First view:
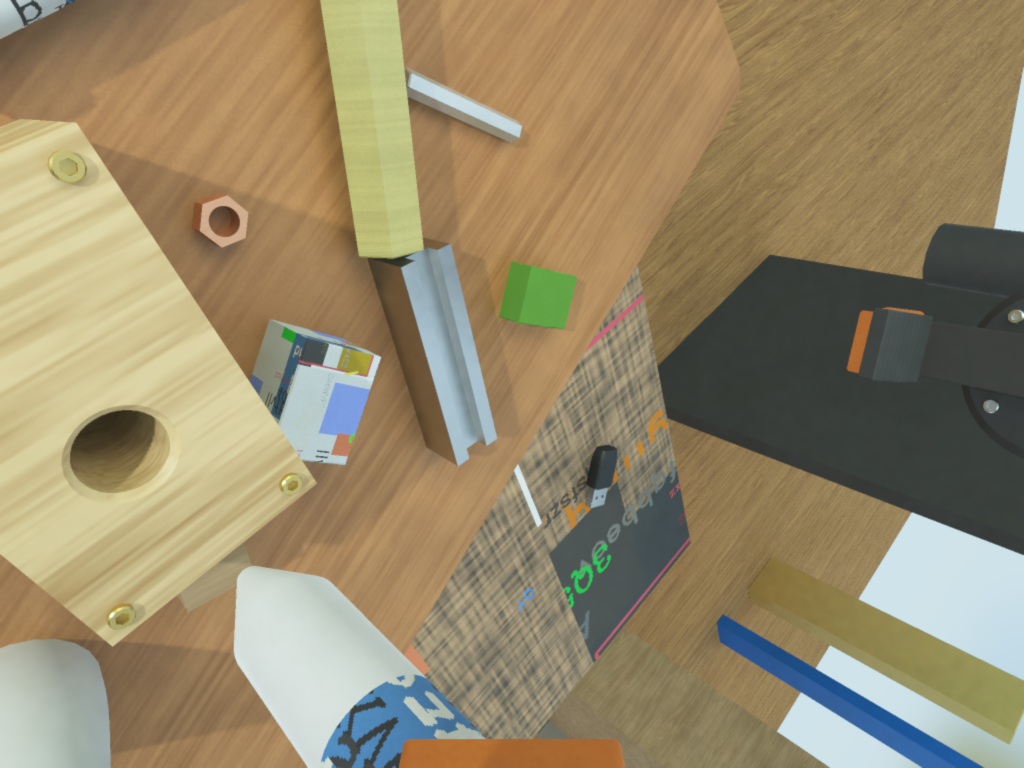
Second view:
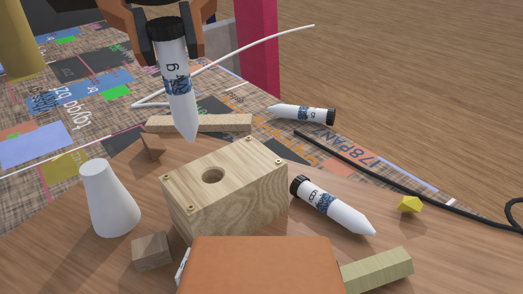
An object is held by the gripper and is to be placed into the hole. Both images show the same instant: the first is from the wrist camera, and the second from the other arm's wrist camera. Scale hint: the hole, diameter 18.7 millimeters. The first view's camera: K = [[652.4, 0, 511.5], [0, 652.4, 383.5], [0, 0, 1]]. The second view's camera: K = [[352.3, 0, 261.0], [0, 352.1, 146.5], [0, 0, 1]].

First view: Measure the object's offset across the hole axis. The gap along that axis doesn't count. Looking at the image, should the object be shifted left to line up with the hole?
Yes
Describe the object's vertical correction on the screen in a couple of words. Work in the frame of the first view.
Move it up
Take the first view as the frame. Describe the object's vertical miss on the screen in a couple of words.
Too far down
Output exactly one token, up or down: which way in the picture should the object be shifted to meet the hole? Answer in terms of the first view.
up
